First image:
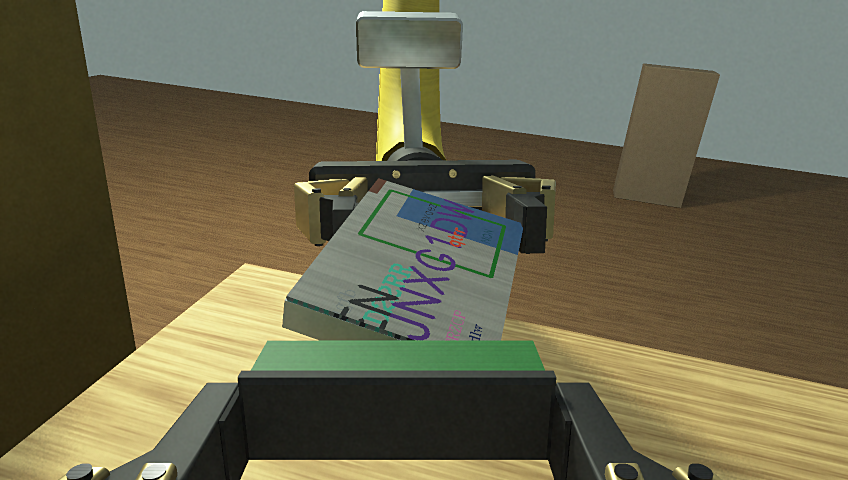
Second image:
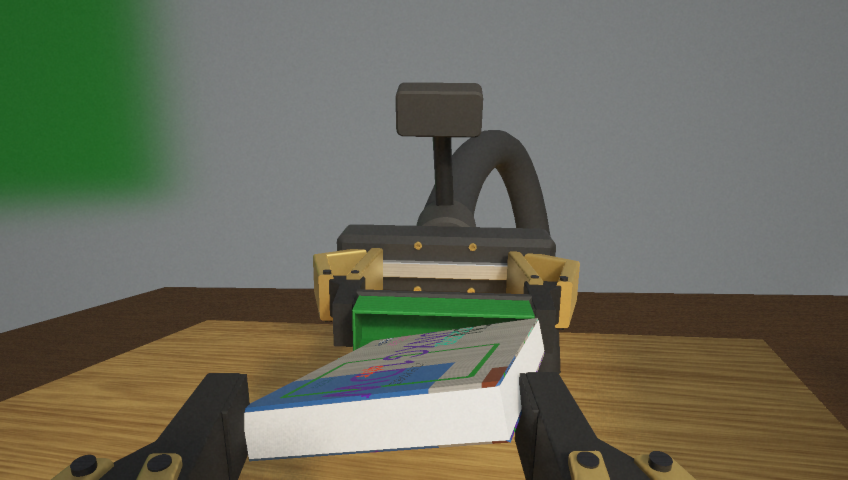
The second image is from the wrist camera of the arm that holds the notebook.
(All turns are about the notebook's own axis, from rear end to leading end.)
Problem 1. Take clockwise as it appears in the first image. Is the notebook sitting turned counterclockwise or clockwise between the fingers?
Clockwise
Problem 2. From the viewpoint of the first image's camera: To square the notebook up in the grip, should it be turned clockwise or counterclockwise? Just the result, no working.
Counterclockwise
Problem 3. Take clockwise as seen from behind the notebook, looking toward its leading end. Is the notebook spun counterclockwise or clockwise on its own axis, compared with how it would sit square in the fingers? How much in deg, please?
Counterclockwise, 10.9°
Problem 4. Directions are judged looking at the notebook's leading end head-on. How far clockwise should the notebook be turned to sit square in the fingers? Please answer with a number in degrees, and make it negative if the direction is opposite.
-10.9
